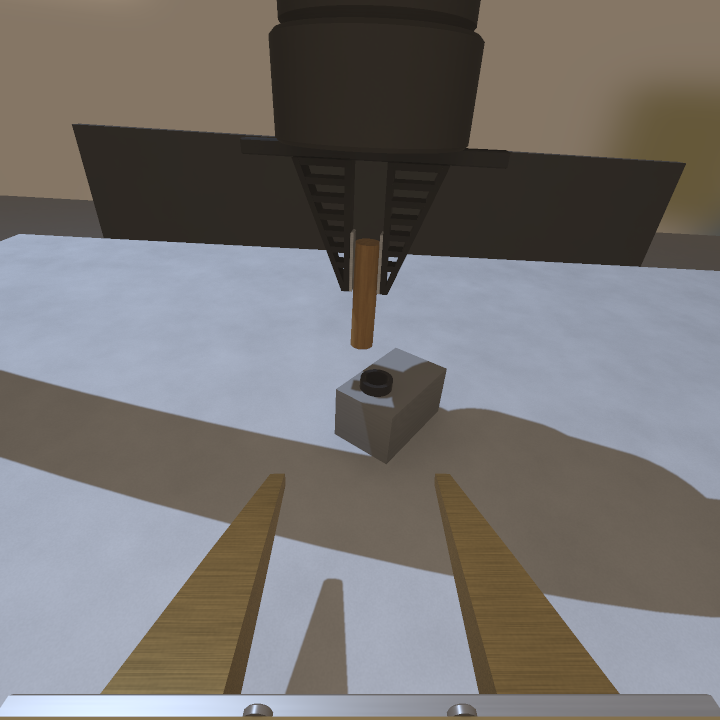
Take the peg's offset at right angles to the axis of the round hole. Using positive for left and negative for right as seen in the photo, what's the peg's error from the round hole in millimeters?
+9 mm

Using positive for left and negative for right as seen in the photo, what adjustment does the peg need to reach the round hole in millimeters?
-9 mm

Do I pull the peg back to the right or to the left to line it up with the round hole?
right

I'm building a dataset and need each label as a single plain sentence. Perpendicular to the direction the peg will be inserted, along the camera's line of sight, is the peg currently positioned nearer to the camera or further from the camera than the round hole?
It is positioned further from the camera.

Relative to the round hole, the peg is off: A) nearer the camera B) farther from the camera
B

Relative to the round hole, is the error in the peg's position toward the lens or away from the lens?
Away from the lens
